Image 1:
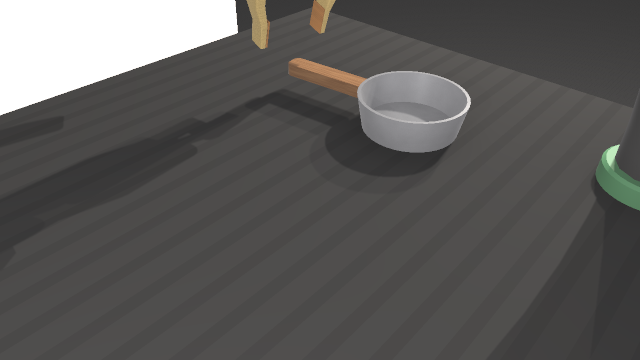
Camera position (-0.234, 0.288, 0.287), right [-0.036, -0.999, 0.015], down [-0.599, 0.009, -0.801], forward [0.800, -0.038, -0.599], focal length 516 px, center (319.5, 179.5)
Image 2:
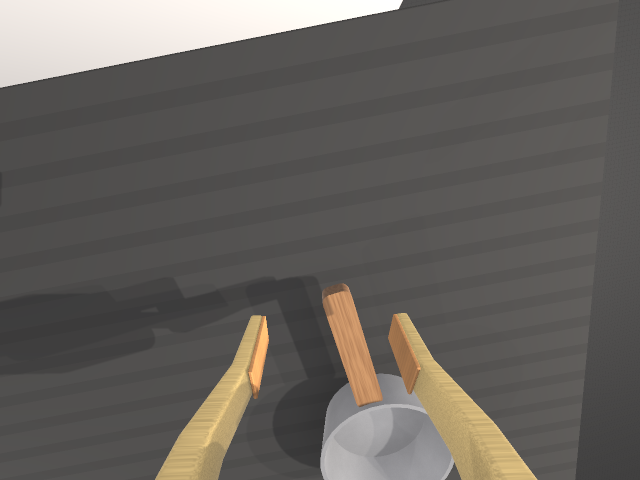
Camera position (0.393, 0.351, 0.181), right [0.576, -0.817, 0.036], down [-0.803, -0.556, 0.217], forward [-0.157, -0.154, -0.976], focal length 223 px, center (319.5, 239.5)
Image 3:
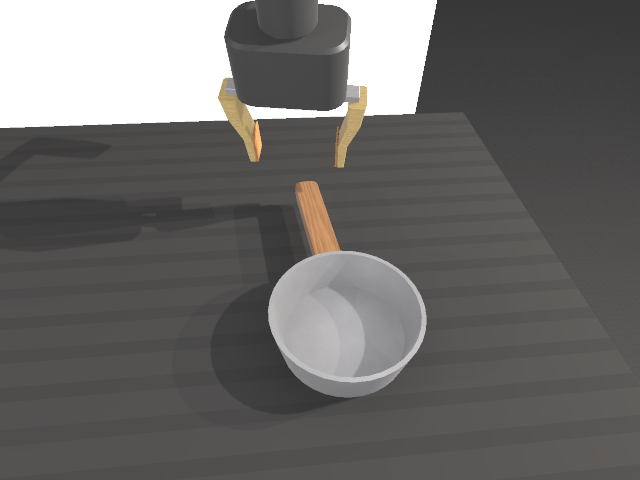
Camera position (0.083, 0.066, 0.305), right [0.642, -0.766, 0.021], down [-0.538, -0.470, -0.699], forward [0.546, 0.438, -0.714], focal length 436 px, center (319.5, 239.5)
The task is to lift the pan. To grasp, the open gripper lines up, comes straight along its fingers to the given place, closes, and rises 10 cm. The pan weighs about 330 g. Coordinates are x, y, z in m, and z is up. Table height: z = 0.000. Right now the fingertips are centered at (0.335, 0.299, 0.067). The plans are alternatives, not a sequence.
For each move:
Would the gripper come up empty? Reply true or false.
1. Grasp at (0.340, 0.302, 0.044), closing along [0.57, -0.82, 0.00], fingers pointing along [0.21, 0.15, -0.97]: true
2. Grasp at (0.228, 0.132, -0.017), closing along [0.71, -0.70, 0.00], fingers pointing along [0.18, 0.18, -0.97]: true
